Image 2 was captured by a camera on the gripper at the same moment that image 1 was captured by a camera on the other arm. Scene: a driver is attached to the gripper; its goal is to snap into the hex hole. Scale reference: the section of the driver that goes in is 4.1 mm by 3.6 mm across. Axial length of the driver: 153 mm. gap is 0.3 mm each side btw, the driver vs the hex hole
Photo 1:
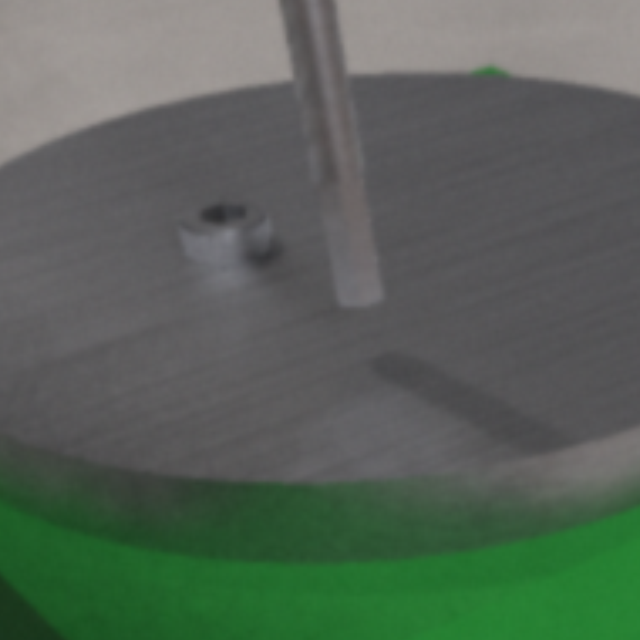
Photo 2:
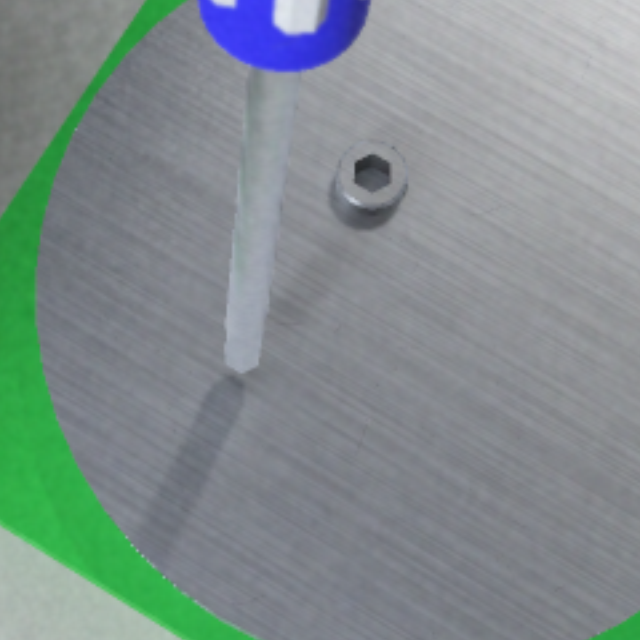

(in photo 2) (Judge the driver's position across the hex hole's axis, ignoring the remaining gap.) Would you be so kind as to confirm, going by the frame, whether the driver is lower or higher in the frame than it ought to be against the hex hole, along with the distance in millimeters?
Lower, 21.1 mm
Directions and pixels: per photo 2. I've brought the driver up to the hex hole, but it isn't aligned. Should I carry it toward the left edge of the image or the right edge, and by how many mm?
The right edge, 14.4 mm
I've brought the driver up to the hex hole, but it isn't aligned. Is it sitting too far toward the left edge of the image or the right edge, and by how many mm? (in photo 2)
The left edge, 14.4 mm
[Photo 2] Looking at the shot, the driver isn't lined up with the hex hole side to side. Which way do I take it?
Right
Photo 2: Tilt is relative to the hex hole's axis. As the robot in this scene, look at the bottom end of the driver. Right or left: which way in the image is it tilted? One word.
left
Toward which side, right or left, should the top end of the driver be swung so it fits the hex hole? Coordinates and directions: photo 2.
left
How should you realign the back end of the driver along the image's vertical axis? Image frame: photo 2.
Tilt it down
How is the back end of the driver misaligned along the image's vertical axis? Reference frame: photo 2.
Tilted up
